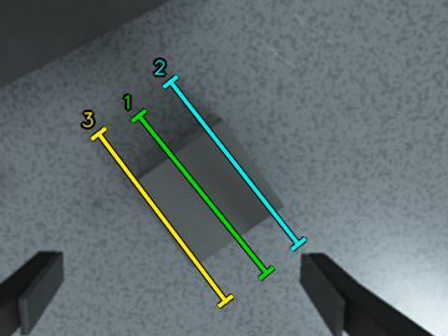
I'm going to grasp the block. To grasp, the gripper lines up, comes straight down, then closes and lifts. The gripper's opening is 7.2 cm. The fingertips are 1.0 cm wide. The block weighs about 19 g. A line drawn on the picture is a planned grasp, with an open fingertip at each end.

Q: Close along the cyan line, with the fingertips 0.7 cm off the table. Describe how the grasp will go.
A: It's held firmly, and lifts cleanly.
